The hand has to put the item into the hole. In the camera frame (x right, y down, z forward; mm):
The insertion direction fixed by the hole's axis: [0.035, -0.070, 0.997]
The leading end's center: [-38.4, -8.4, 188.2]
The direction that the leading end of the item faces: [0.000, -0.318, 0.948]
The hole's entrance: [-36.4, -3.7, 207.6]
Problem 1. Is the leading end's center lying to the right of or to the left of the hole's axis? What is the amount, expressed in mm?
left, 1.3 mm

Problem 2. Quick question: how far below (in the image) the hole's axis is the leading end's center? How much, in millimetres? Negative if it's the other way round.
-6.0

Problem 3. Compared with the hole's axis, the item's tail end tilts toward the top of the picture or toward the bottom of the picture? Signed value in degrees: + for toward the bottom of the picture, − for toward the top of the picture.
15

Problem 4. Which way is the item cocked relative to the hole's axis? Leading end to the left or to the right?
left
